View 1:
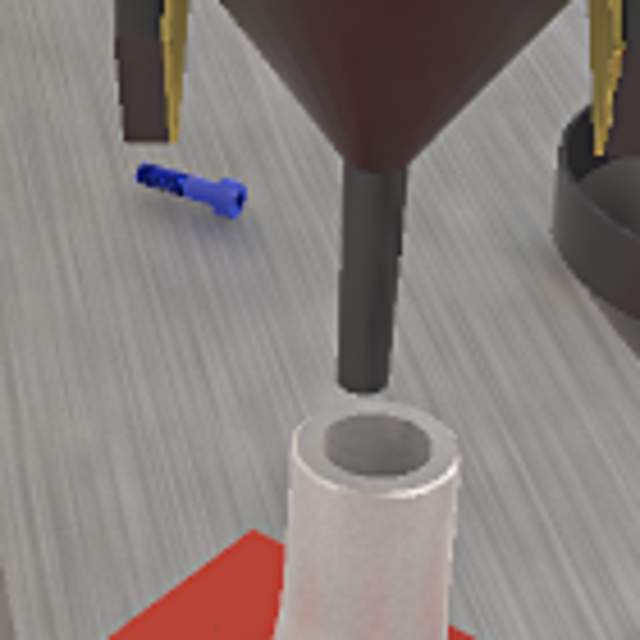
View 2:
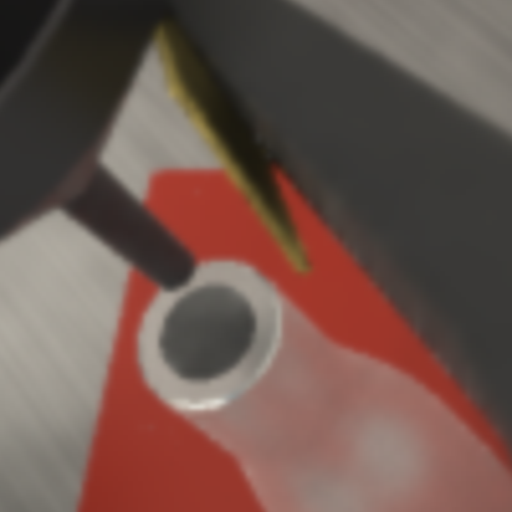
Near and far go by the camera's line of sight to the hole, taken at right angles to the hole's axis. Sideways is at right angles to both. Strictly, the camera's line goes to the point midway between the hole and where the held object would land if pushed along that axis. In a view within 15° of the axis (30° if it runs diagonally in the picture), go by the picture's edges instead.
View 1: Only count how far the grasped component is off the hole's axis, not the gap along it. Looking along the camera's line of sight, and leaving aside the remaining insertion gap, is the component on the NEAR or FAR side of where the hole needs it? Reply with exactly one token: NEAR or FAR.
NEAR

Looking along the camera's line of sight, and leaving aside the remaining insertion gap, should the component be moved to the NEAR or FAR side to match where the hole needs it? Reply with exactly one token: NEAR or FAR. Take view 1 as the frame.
FAR

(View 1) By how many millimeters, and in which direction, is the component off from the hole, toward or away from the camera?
3 mm toward the camera

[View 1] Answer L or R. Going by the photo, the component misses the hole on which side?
L

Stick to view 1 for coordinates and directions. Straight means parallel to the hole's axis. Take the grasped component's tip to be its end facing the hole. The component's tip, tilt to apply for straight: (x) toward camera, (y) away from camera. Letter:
y
